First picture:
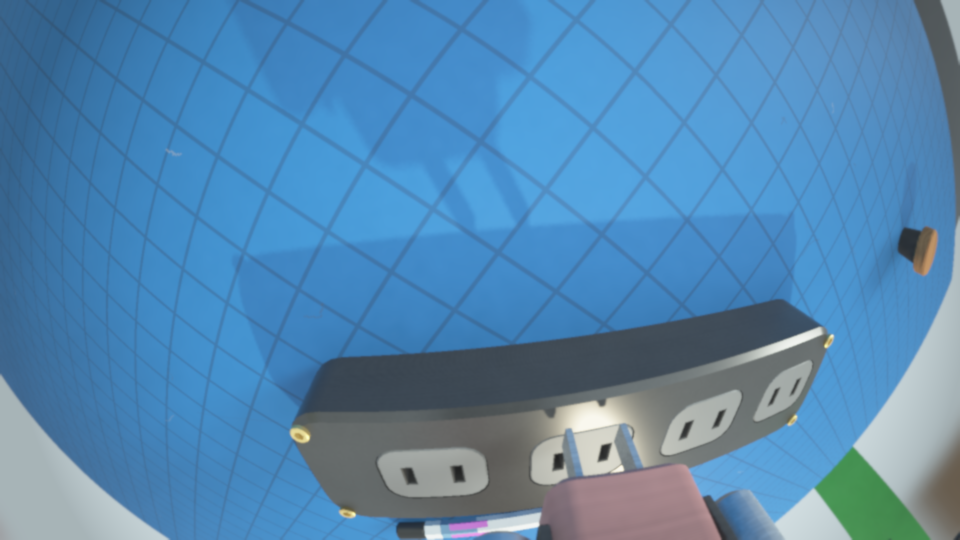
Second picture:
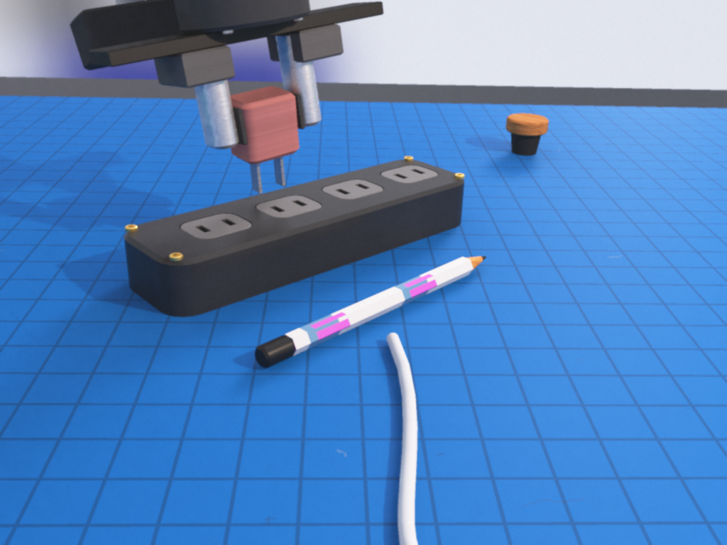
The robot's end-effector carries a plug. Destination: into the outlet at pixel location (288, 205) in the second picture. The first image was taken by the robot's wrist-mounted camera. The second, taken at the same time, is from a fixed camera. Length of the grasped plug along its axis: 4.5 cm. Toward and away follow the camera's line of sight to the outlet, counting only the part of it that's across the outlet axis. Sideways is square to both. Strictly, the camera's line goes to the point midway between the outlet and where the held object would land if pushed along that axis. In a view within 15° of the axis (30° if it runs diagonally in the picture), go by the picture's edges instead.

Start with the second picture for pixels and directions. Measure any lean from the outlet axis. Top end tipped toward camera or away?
toward
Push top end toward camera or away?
away
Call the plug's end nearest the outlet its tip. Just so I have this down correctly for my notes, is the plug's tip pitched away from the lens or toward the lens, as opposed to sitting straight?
Away
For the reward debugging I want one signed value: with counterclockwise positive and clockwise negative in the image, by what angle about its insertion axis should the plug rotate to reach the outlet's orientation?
4°
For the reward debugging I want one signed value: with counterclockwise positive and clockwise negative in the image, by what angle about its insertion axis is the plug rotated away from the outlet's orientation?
-4°
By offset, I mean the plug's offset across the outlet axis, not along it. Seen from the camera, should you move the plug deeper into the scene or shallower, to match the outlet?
Shallower
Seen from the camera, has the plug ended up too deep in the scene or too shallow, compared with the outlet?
Too deep
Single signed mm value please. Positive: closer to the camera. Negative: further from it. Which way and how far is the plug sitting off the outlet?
-12
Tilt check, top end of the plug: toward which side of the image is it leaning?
Left
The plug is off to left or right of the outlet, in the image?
Left
